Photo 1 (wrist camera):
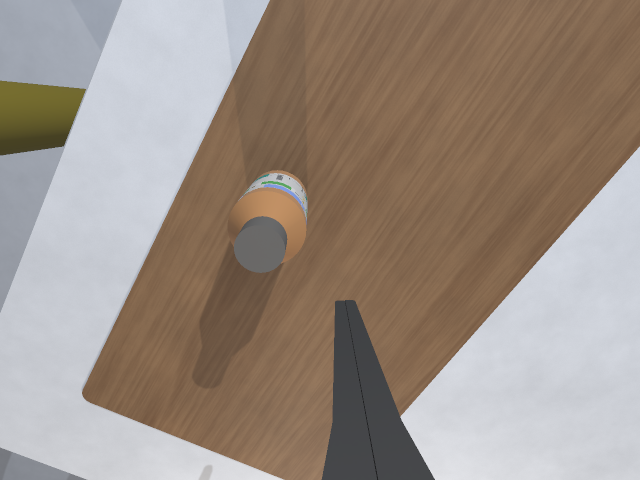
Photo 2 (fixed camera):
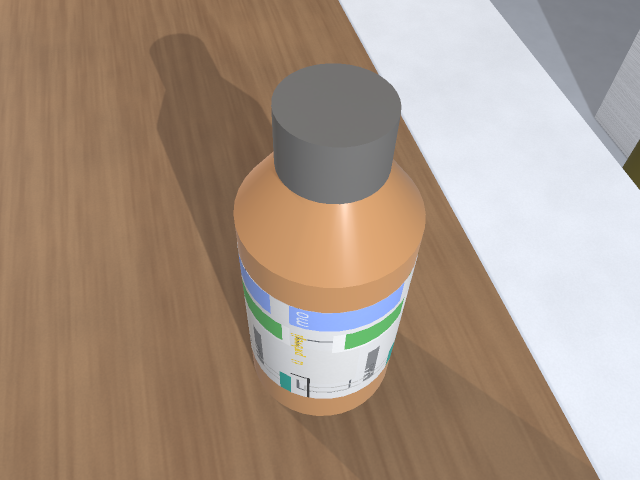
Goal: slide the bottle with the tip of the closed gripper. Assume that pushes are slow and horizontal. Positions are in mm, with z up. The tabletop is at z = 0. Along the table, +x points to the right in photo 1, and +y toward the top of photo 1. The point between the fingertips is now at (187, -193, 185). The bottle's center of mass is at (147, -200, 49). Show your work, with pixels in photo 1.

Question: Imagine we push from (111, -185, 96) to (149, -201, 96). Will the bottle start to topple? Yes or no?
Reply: Center of mass: (272, 215)
Path: (200, 214) to (267, 239)
The push is 96 mm up, and the edge of the base is 25 mm past the center of mass.
Tipping takes table friction over about 0.3, and most tables have more.
Answer: Yes
